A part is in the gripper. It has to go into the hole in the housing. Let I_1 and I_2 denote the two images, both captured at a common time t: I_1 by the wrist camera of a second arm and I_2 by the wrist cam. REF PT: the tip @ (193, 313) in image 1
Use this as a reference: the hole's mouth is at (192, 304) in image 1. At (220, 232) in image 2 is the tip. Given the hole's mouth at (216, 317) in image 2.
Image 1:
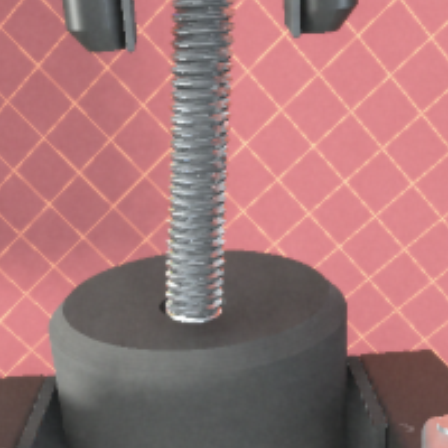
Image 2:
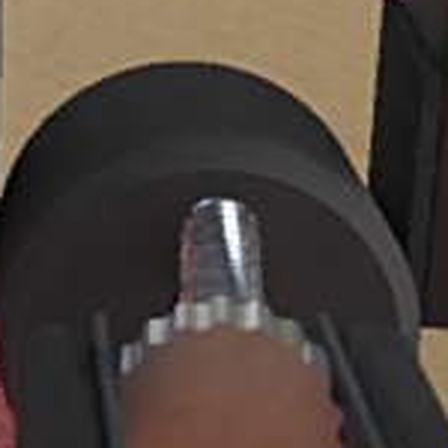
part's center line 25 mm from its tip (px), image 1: (201, 54)
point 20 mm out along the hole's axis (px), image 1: (176, 117)
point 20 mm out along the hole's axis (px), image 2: (248, 428)
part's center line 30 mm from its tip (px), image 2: (223, 388)
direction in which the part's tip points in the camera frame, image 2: [0.11, -0.18, 0.98]
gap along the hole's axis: 2 mm
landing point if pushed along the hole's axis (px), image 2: (217, 223)
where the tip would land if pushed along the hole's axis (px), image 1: (195, 332)
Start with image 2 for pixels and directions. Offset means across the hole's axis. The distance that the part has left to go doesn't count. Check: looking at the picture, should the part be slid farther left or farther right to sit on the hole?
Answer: Farther left
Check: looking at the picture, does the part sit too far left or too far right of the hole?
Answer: Too far right
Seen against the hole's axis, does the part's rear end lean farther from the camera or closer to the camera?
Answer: closer
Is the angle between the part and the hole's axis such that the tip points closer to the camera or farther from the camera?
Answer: farther
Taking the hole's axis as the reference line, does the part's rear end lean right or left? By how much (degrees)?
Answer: left, 6°
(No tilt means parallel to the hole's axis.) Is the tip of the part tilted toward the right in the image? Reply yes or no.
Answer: yes
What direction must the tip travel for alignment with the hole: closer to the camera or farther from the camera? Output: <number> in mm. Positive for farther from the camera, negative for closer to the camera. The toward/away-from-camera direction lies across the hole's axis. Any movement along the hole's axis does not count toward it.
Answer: 8
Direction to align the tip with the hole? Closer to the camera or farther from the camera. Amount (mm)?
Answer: farther, 8 mm
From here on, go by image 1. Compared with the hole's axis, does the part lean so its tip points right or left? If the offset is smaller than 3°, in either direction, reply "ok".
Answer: left
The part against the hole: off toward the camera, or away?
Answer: toward the camera
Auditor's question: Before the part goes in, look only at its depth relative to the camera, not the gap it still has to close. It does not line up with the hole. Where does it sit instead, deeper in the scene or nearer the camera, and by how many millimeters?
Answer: Nearer the camera, 8 mm
